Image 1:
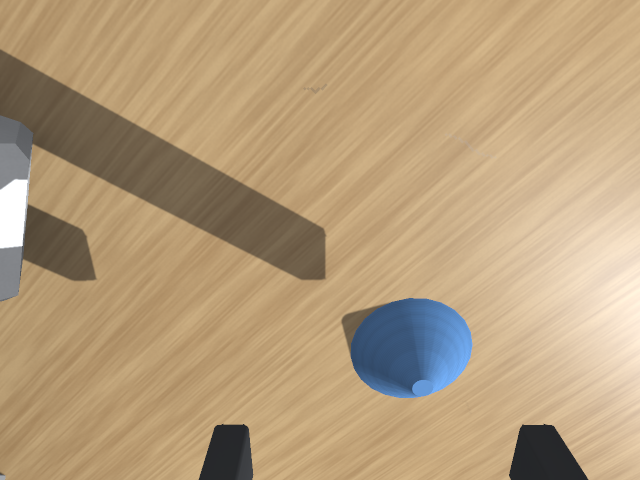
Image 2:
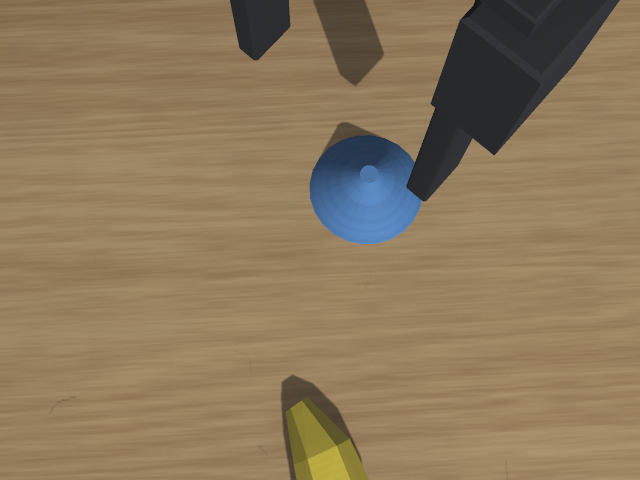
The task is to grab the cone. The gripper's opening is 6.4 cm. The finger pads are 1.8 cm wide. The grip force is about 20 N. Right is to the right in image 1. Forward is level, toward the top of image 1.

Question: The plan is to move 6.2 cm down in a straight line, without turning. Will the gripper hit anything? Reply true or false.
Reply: true
